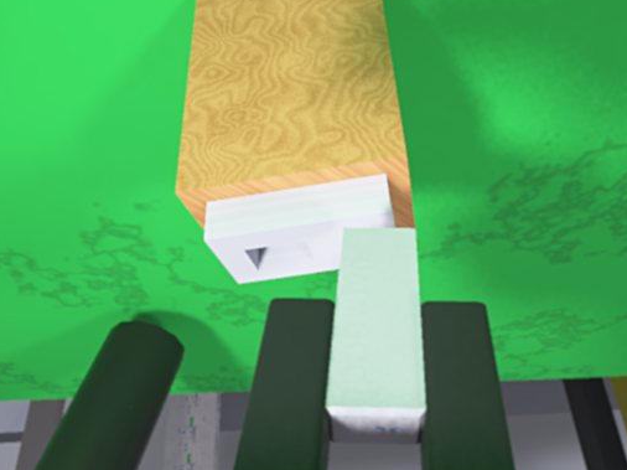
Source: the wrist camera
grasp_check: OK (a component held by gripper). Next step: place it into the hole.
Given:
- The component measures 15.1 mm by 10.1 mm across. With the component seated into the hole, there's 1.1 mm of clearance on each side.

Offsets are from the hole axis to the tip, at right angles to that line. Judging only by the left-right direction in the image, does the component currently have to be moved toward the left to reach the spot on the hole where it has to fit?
Yes
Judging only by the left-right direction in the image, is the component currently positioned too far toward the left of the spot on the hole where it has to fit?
No
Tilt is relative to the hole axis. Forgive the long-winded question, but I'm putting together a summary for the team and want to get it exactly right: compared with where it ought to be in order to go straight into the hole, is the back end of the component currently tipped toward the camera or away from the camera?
Toward
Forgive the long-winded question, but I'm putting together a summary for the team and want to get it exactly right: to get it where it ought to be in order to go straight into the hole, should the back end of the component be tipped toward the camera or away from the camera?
Away
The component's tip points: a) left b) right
b
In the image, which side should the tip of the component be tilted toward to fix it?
Left
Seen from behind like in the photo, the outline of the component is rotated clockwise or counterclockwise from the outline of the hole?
clockwise
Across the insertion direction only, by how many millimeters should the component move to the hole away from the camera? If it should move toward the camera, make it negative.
+33 mm
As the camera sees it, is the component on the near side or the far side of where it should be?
the near side
